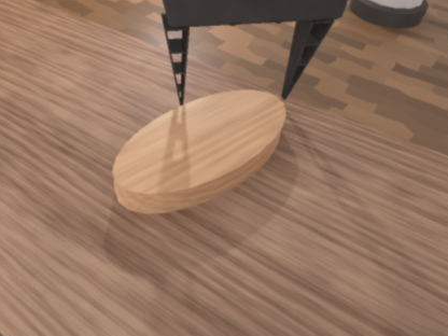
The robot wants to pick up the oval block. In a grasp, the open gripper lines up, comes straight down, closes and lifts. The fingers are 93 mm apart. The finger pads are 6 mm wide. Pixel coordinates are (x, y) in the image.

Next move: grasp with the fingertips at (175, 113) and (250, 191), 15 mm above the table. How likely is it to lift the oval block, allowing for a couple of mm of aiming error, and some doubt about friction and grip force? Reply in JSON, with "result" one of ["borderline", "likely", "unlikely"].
{"result": "borderline"}
